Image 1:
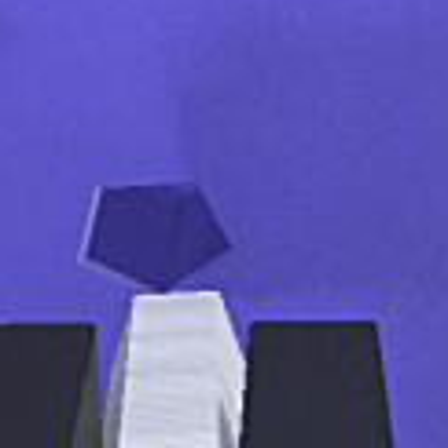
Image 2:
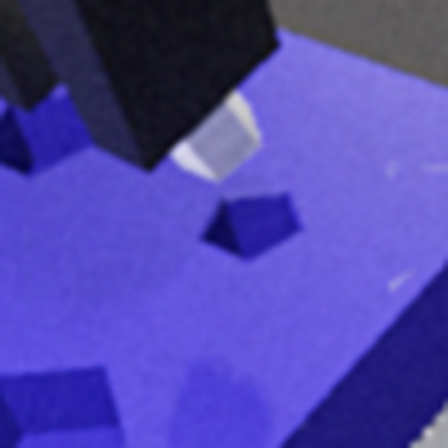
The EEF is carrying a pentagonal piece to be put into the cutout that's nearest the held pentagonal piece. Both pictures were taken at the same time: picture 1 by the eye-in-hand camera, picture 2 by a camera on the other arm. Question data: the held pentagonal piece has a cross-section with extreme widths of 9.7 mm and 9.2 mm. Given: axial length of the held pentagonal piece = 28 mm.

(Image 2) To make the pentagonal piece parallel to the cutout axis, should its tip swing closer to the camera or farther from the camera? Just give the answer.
Closer

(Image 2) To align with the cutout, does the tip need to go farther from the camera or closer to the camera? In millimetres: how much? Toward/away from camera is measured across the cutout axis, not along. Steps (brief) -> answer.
Image 2: tip at (222, 144), cutout at (251, 222)
Image 1: tip at (177, 349), cutout at (153, 238)
Let g be the gap along the axis, d the offset away from image 2's camera, and s the offset to the right in image 2
s ≈ -0.6 mm
In image 2 it looks 8.9 mm out along the axis: 0.75 g + 0.66 d = 8.9
In image 1 it looks 2.8 mm across the axis (right is positive): 0.9 d - 0.44 s = 2.8
Solving: g = 9.4 mm, d = 2.8 mm
Answer: 2.8 mm closer

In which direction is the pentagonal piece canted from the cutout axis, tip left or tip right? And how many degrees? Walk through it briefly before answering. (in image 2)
Tip at (222, 144)
10 mm back along its center line: (174, 88)
If it were straight, that would be at (199, 70)
The difference has a component of 29.2 px left
At about 9.8 px/mm, that's 29.2 / 9.8 = 3.0 mm
Its back end leans asin(3.0 / 10) = 17° that way, so its tip points right
Answer: 17° right

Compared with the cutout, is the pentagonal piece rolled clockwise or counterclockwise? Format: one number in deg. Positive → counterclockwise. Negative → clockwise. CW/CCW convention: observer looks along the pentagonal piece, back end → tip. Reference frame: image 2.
-4

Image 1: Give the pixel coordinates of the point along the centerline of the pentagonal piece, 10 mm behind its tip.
(173, 430)

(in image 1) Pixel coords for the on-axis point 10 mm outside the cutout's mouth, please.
(139, 343)

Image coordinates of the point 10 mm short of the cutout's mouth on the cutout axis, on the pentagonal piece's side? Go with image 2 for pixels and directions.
(231, 154)

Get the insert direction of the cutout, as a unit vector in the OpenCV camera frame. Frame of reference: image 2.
[0.09, 0.64, 0.76]

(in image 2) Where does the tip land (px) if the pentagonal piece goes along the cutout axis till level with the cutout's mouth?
(242, 207)

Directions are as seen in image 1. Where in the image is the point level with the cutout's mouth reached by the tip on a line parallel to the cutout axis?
(188, 250)
